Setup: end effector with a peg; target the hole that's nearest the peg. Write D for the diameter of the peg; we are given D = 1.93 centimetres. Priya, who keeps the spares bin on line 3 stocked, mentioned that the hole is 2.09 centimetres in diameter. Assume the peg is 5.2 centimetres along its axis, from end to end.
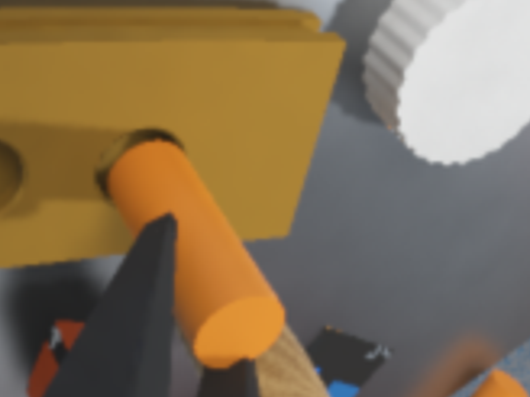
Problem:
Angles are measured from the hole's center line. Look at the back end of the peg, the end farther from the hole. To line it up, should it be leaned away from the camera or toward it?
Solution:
Toward it
